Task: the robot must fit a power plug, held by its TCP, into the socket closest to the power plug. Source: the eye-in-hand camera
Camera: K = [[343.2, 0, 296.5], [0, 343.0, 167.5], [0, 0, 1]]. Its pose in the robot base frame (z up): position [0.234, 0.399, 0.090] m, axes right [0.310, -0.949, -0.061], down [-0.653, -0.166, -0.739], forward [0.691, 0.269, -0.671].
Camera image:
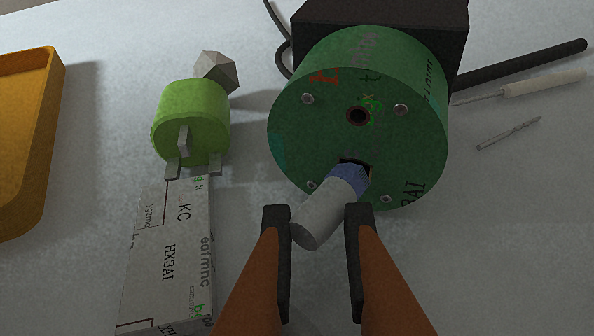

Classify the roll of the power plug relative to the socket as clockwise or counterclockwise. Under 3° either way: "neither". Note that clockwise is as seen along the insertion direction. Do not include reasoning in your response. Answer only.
Counterclockwise
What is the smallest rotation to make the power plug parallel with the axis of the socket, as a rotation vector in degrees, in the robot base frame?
[0, 0, 18]
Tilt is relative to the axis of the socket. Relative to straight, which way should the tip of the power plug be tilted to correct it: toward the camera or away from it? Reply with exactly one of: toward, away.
away
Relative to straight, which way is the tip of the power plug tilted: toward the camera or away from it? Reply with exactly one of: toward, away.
toward
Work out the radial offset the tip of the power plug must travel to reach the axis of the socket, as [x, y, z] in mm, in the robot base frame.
[0.0, 0.8, -1.0]
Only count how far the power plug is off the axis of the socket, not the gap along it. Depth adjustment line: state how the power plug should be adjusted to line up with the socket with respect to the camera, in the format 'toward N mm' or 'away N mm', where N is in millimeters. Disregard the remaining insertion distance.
away 1 mm
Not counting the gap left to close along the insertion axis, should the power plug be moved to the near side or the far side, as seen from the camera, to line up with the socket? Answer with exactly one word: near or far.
far
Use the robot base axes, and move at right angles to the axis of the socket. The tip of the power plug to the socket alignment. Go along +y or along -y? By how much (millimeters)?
+y, 1 mm
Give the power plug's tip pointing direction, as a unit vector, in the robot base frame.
[0.95, -0.32, 0.01]
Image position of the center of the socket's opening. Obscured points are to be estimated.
[354, 172]
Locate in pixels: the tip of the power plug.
[354, 174]
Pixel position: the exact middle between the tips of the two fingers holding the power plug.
[317, 216]
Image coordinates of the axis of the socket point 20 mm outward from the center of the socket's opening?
[343, 207]
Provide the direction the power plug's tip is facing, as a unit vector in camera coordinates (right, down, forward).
[0.59, -0.57, 0.57]
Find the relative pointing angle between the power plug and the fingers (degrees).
35.4°
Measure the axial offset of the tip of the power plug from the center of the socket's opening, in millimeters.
3 mm
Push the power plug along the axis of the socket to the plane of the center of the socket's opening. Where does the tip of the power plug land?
[356, 170]
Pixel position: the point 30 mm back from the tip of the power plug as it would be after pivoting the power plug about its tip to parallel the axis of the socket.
[337, 233]
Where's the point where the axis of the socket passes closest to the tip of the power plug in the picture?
[352, 176]
